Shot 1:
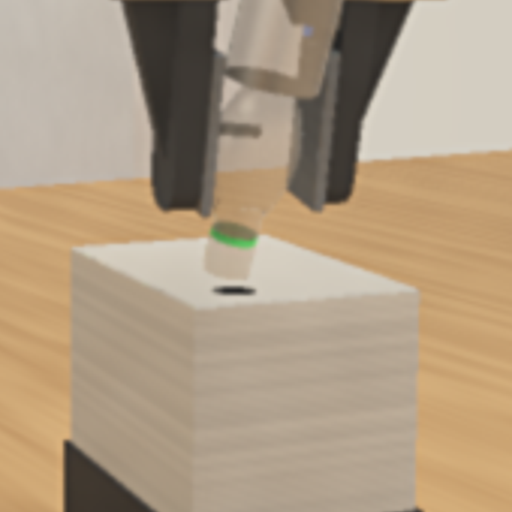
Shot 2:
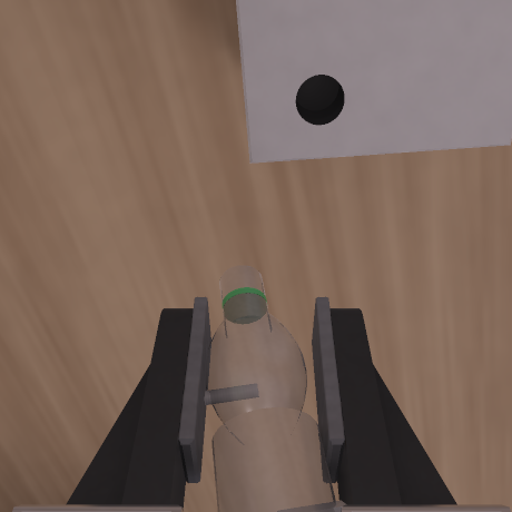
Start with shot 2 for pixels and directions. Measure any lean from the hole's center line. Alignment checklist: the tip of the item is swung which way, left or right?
left
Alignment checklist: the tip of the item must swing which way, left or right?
right
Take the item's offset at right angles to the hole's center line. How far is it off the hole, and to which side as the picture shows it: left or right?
14 mm to the left
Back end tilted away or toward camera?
away
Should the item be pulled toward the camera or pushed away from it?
pulled
